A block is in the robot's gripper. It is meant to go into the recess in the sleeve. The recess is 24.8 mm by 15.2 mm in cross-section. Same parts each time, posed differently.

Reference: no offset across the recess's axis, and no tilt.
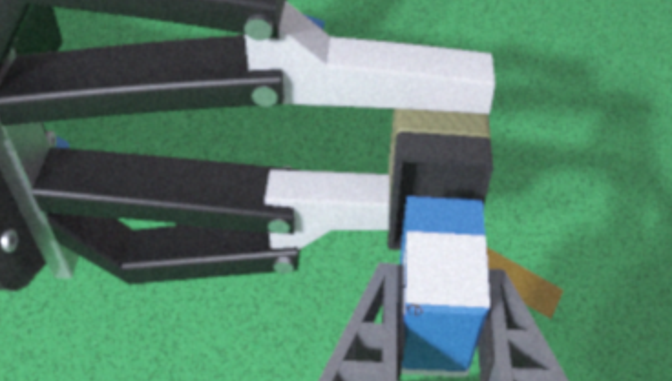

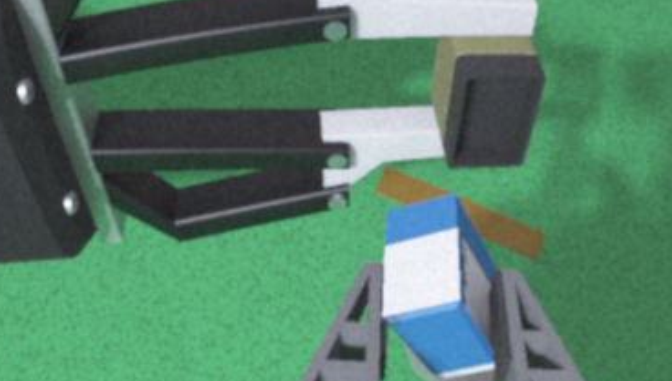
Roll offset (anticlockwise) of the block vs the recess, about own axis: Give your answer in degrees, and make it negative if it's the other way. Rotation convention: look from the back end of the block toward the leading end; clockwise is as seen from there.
27.7
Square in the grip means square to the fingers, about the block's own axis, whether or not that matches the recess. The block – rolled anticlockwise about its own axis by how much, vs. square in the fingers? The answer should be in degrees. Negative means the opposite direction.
27.7
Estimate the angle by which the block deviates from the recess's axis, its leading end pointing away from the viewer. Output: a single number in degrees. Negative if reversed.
2.8

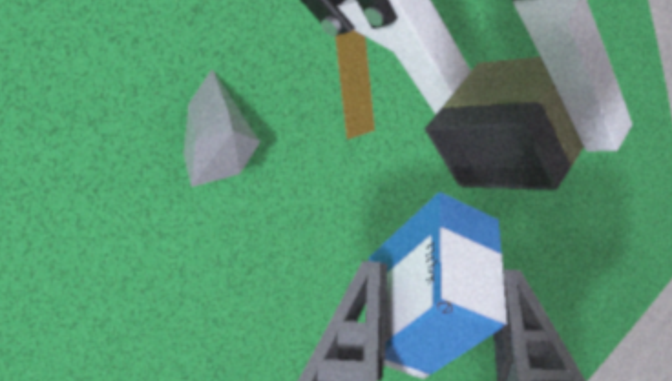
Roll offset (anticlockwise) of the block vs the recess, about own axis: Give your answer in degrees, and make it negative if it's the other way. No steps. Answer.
23.3
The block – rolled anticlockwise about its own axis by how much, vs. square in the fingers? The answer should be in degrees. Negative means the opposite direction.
-29.9
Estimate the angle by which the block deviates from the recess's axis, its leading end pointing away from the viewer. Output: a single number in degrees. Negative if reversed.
16.3

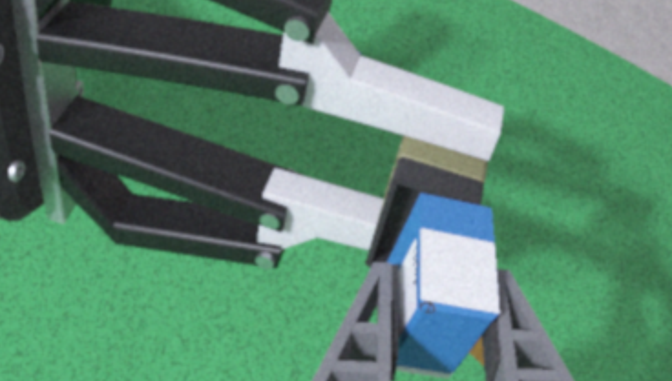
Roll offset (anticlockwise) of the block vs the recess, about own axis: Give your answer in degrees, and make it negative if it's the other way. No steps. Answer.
-3.5
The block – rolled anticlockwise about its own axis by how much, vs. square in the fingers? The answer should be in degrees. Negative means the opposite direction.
-12.6
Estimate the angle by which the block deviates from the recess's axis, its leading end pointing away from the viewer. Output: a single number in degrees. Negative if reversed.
-3.7

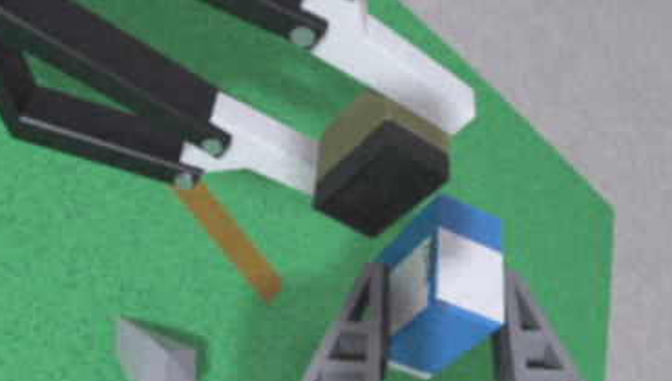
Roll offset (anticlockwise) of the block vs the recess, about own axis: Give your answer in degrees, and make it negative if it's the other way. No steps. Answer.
8.4
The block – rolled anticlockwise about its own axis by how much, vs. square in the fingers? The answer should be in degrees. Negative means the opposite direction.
-26.6
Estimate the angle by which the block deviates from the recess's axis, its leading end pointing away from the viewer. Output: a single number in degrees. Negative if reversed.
0.4

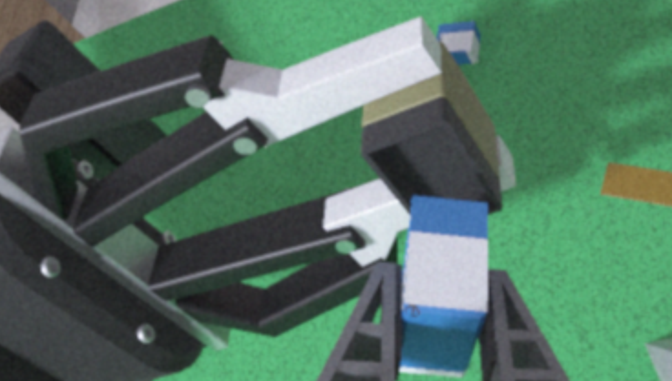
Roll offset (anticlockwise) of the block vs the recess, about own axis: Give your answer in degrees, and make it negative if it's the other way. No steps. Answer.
-32.2
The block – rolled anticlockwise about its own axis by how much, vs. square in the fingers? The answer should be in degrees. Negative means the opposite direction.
0.0
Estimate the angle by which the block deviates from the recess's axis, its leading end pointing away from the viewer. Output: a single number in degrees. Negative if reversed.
-1.3

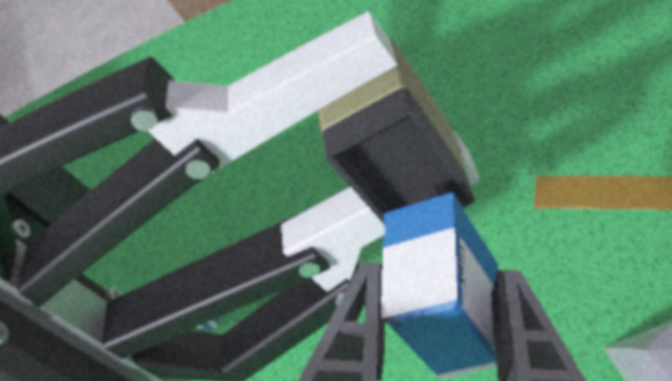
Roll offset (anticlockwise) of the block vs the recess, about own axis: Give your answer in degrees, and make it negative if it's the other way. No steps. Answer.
-1.6
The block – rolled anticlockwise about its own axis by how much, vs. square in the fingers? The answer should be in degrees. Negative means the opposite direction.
30.4
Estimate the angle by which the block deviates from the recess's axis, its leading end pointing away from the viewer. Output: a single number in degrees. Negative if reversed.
-2.3

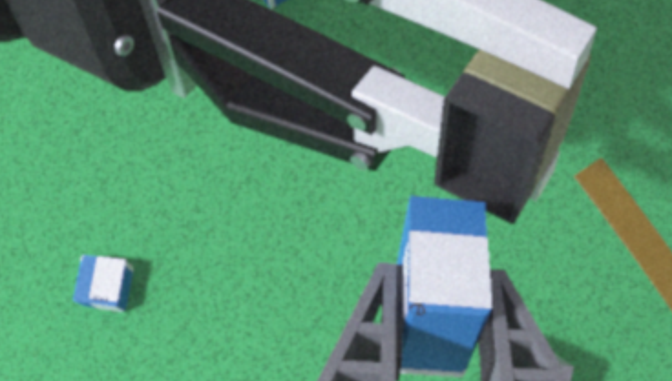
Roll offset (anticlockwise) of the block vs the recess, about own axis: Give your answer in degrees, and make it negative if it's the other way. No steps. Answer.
-2.6
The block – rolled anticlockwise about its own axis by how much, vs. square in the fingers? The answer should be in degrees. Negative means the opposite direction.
-2.6
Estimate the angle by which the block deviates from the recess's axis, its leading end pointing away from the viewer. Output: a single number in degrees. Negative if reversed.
16.5
